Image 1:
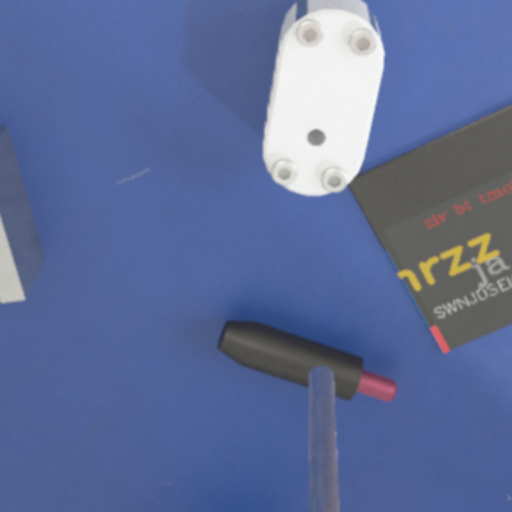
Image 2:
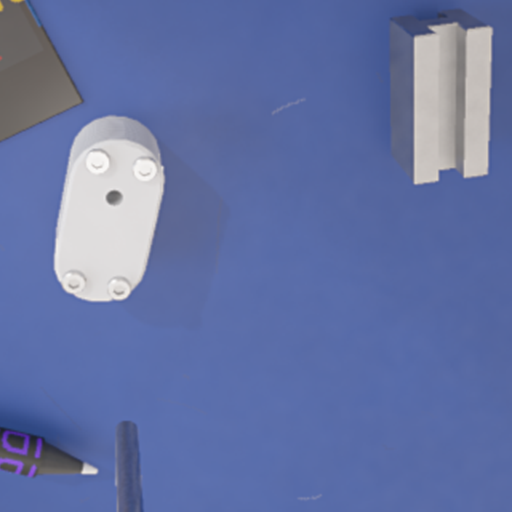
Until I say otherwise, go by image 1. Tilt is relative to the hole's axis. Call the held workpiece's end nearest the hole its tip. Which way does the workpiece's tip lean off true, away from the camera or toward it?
Toward
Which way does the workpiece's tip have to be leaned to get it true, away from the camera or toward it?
Away
